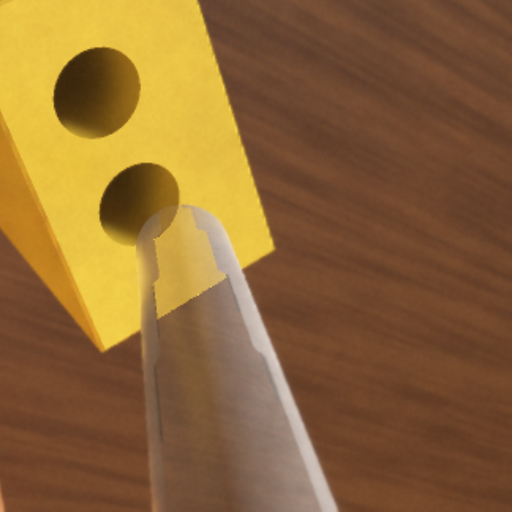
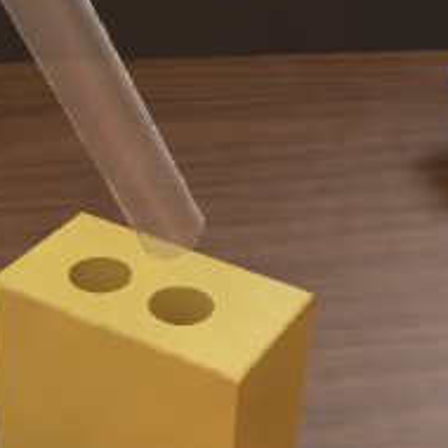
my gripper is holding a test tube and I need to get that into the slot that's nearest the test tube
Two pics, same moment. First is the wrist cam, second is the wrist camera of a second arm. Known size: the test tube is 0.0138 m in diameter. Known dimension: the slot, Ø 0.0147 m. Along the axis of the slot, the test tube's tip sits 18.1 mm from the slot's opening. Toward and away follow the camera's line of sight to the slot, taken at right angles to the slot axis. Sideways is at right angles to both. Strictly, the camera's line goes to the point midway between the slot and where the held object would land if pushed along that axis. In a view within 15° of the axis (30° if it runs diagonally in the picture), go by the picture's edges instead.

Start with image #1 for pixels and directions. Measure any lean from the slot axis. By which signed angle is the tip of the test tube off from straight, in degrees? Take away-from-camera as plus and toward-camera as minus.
+24°
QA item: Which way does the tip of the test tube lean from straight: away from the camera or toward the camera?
The tip leans 24° away from the camera.
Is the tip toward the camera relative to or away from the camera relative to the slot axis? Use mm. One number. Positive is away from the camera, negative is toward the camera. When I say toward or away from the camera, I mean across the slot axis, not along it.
-2
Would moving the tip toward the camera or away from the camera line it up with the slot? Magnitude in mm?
Away, 2 mm
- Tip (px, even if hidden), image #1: (182, 248)
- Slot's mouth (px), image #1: (140, 204)
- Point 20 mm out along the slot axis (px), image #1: (199, 254)
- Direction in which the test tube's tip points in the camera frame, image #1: [0.02, -0.19, 0.98]
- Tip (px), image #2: (175, 237)
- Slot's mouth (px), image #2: (180, 305)
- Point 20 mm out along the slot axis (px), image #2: (184, 227)
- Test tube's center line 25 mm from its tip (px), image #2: (127, 148)
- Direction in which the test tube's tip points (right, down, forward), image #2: [0.39, 0.73, 0.57]
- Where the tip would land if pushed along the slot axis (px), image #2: (172, 307)
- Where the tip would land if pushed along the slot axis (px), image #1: (129, 203)
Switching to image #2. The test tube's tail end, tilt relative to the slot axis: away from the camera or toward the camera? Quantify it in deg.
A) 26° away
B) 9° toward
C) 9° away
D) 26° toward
B
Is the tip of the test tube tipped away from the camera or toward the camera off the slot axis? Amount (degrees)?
Away, 9°
